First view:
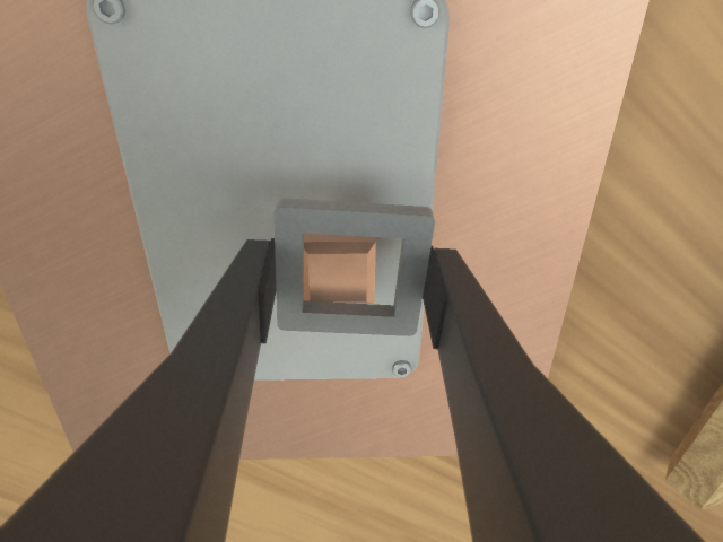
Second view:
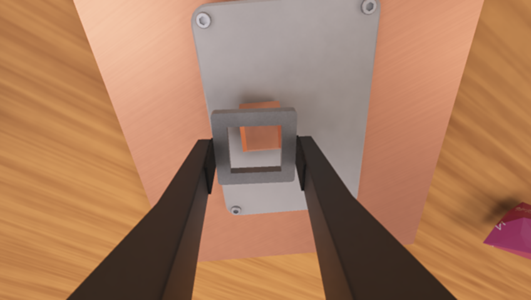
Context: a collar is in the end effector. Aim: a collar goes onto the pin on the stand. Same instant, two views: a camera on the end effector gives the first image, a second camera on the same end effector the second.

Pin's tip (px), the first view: (338, 278)
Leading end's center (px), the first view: (351, 266)
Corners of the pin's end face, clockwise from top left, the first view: (307, 253), (367, 253), (366, 301), (310, 302)
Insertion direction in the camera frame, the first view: [-0.03, -0.54, 0.84]
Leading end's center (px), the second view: (255, 145)
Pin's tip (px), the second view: (261, 135)
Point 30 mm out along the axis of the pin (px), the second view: (264, 178)
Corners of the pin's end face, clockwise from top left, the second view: (243, 121), (277, 118), (278, 147), (247, 150)
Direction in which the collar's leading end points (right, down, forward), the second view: [-0.06, -0.49, 0.87]
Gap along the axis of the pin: 1 mm
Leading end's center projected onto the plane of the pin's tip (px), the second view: (255, 144)
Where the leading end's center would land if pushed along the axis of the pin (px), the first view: (351, 263)
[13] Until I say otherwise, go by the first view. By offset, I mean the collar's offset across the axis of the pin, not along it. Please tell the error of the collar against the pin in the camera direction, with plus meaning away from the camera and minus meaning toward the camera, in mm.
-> -4 mm
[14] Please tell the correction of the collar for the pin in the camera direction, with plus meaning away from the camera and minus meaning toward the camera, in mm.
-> +4 mm
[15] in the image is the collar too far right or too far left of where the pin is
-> too far right
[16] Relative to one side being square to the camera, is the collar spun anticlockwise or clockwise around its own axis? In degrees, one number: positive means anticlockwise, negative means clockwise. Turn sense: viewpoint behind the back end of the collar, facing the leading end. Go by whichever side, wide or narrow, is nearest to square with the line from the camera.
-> -2
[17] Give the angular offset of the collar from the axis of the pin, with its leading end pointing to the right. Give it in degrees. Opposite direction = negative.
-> 1
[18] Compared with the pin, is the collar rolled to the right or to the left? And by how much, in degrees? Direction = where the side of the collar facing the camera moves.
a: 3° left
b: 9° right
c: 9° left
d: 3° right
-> d
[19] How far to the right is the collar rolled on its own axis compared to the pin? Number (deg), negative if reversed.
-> 3
